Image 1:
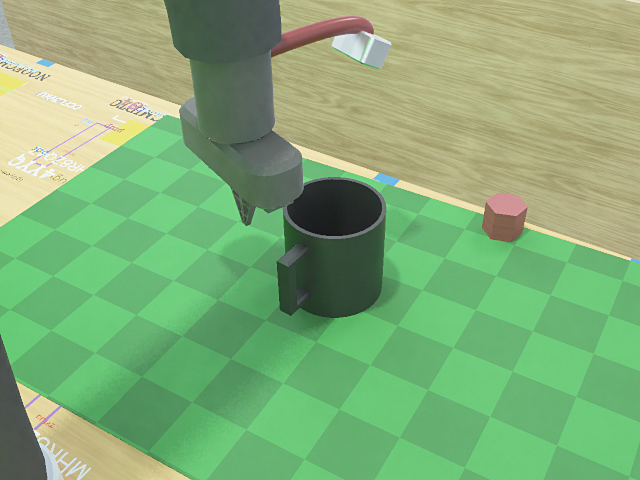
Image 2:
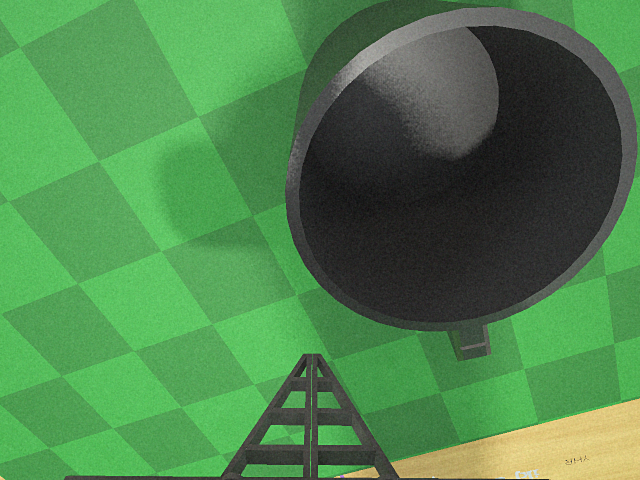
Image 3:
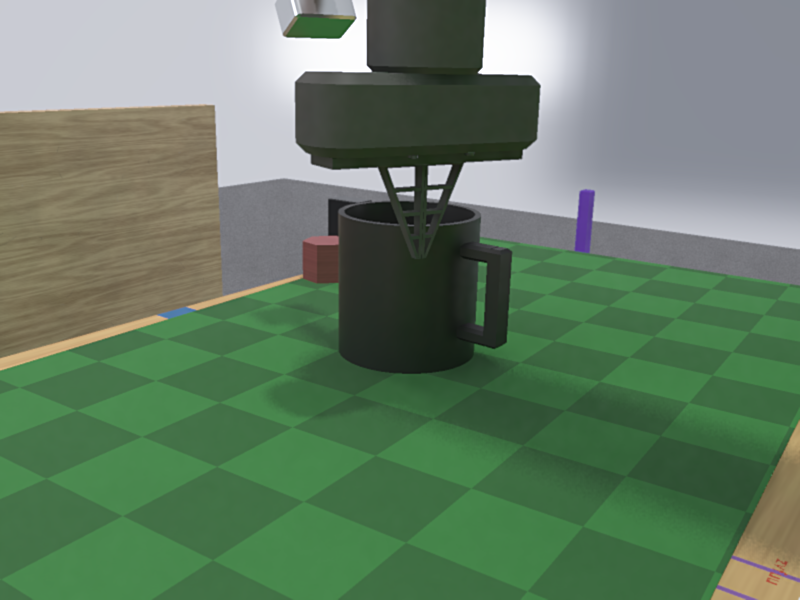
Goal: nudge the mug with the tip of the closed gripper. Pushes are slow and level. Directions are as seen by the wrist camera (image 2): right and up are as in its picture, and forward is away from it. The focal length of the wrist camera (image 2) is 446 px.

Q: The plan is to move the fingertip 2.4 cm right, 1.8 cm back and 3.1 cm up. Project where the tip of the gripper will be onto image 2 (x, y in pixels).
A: (388, 271)

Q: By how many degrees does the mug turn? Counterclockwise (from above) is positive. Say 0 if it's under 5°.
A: 0

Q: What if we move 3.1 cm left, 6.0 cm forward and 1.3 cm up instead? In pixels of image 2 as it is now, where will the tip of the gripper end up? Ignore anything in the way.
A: (248, 298)

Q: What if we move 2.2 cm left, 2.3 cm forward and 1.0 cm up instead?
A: (257, 317)

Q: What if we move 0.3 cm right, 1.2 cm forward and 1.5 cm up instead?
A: (319, 311)

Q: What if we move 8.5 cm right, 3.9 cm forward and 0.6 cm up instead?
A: (508, 320)

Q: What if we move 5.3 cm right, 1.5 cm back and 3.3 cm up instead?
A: (479, 265)

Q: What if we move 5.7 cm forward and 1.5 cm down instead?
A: (314, 357)

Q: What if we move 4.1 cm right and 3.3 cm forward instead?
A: (410, 337)
